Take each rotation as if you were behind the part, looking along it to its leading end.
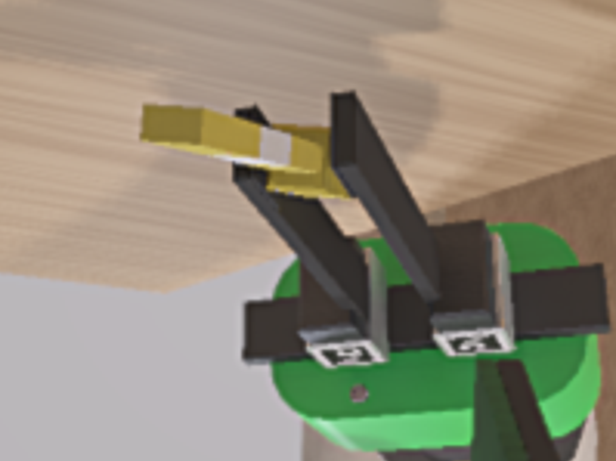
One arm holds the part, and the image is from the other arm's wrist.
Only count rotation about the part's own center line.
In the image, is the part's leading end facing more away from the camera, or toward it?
Toward
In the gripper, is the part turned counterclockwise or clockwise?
Counterclockwise
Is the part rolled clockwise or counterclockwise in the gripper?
Counterclockwise
